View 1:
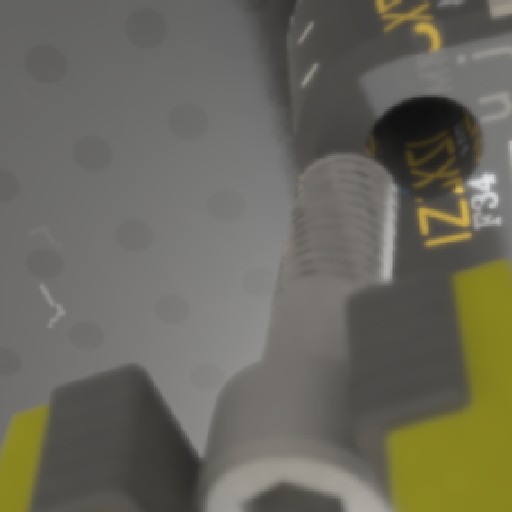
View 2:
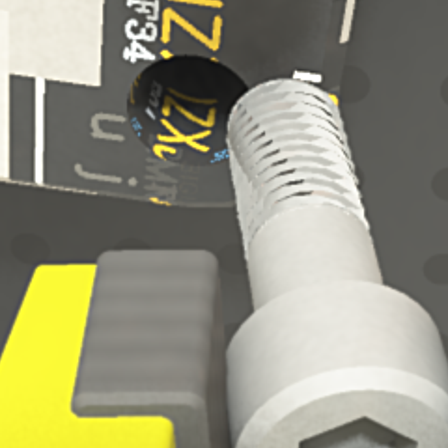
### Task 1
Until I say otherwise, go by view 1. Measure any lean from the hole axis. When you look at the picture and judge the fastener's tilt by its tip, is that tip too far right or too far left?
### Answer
The tip is too far right.
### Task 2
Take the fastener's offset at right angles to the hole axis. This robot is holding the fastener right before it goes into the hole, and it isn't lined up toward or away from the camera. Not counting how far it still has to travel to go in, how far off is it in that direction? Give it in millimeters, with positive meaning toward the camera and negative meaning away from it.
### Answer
-2 mm
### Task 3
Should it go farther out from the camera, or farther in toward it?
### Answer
Farther in toward the camera, 2 mm.
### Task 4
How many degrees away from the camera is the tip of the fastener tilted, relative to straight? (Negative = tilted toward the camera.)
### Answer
-2.3°
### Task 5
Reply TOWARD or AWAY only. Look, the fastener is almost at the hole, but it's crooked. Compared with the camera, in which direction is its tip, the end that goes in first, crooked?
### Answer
TOWARD
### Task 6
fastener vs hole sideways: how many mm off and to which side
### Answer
8 mm, left
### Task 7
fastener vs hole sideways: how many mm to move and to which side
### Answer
8 mm, right
